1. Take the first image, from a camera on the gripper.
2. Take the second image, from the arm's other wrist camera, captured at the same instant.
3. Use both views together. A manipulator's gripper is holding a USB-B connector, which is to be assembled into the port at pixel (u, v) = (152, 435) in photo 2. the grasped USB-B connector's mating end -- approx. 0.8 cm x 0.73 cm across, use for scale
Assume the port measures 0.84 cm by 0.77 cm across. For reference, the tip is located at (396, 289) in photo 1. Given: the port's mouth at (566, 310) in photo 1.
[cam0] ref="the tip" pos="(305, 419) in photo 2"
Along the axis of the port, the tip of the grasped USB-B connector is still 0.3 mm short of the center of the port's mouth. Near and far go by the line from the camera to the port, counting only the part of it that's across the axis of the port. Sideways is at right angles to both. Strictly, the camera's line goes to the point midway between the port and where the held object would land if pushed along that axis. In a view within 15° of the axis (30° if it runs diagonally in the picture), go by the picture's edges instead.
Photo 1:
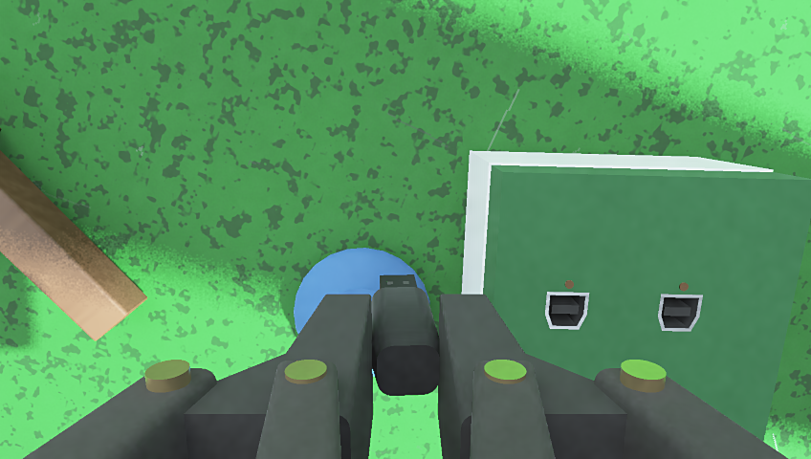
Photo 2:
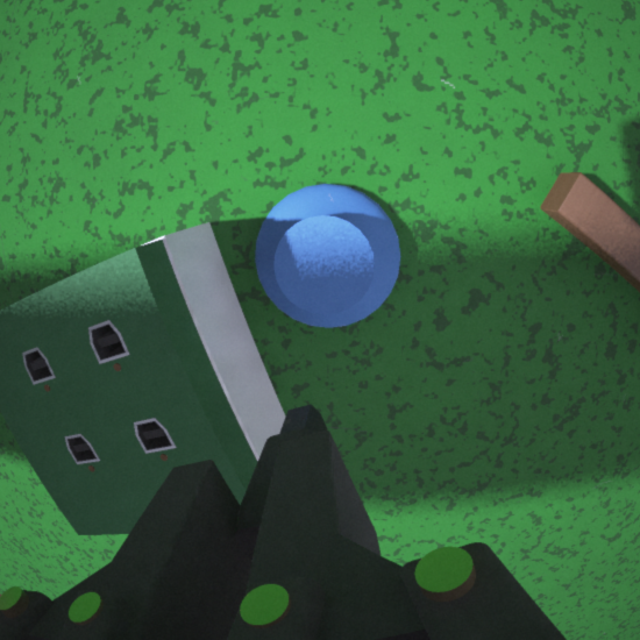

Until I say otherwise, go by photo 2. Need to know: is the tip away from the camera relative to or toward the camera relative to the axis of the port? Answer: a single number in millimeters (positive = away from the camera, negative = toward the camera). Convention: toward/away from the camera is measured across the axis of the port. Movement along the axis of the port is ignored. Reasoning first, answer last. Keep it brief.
Photo 2: tip at (305, 419), port at (152, 435)
Photo 1: tip at (396, 289), port at (566, 310)
Let g be the gap along the axis, d the offset away from photo 2's camera, and s the offset to the right in photo 2
s ≈ 30.8 mm
In photo 2 it looks -23.2 mm out along the axis: 0.68 g + 0.72 d - 0.14 s = -23.2
In photo 1 it looks -26.8 mm across the axis (right is positive): 1.0 d - 0.02 s = -26.8
Solving: g = -0.1 mm, d = -26.2 mm
Answer: -26.2
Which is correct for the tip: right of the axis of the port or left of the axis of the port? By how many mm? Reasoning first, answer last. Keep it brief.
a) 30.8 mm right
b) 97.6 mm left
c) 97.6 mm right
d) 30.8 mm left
Tip at (305, 419), port at (152, 435)
Gap along the axis ≈ 0.3 mm
Pushed straight in, it lands at (305, 419)
Its miss has a component of 129.9 px right
Scale that way ≈ 4.22 px/mm
Offset = 129.9 / 4.22 = 30.8 mm
Answer: a
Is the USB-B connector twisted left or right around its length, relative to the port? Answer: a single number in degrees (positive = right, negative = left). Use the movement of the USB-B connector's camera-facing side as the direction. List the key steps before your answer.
Across its tip, its midline runs from (289, 423) to (322, 415)
Matched to the port, that would run from (289, 423) to (322, 416)
So it's rolled about 2° left
Answer: -2
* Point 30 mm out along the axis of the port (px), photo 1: (619, 374)
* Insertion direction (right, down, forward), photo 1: [-0.02, -0.23, 0.97]
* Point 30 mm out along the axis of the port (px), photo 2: (97, 511)
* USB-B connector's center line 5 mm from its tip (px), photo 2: (302, 431)
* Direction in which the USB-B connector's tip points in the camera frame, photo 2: [0.06, -0.26, 0.96]
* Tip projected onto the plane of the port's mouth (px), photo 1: (396, 289)
